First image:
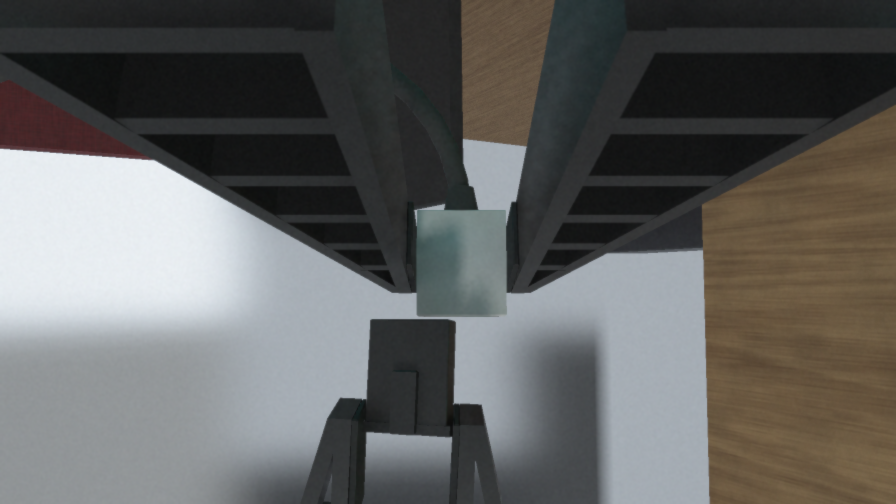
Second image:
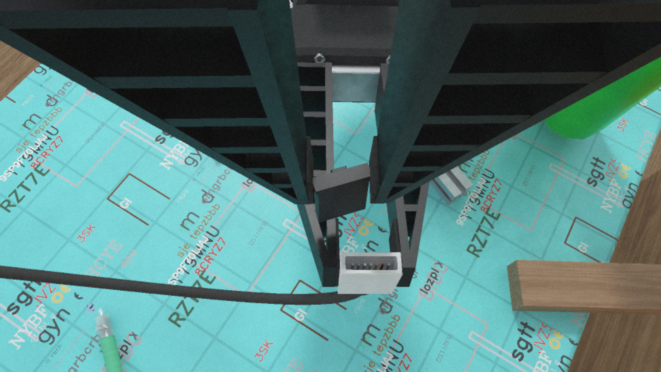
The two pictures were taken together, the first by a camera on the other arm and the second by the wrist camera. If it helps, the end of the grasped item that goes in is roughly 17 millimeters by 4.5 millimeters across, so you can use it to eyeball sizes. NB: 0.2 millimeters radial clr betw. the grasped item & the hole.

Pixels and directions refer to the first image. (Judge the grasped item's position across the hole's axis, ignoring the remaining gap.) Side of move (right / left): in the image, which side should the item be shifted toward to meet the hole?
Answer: Right
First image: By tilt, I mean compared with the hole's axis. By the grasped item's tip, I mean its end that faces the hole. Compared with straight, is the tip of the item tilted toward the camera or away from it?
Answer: The tip is tilted 3° away from the camera.
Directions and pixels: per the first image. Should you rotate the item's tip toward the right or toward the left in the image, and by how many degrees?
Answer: Toward the left, 2°
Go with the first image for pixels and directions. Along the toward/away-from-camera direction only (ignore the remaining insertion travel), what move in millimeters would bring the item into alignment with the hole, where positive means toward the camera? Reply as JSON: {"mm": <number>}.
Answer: {"mm": -18.3}
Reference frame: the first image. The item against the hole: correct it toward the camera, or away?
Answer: away
